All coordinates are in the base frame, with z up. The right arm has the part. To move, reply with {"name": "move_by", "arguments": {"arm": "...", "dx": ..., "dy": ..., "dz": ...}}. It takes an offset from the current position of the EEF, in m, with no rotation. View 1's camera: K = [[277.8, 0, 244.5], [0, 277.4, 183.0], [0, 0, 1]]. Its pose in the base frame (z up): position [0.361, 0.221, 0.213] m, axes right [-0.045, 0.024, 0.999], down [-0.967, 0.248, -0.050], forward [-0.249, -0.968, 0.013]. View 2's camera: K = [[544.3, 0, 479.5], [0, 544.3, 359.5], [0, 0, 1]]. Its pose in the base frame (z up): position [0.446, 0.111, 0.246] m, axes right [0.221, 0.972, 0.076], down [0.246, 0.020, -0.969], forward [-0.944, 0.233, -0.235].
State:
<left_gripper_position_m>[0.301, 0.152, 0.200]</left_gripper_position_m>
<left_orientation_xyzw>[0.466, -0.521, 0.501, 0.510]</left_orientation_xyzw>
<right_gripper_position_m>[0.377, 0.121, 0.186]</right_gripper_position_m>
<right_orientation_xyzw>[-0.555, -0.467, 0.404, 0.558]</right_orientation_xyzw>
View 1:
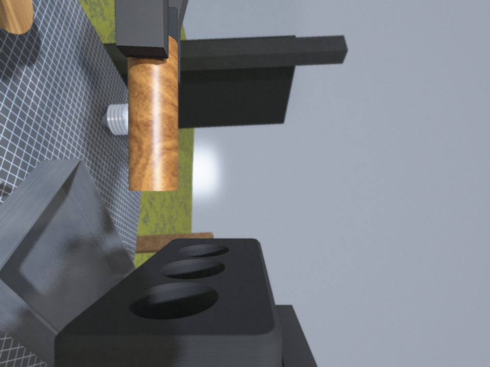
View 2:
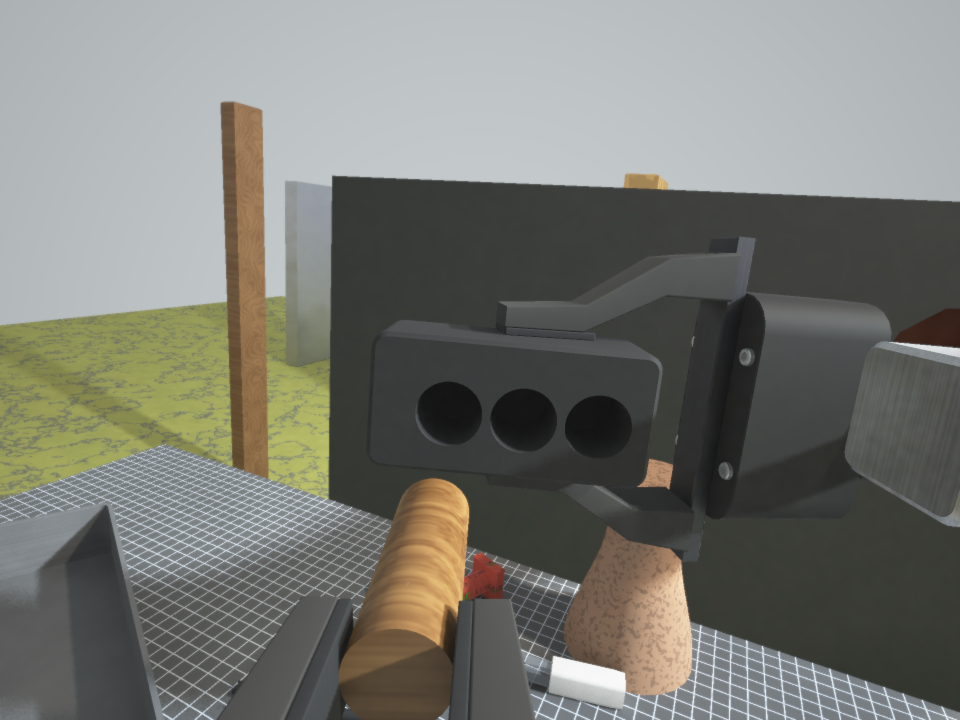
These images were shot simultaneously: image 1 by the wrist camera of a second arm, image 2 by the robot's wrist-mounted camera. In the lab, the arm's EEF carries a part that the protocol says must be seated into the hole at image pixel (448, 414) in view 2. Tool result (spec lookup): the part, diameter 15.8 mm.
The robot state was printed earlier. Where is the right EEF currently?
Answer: [0.377, 0.121, 0.186]
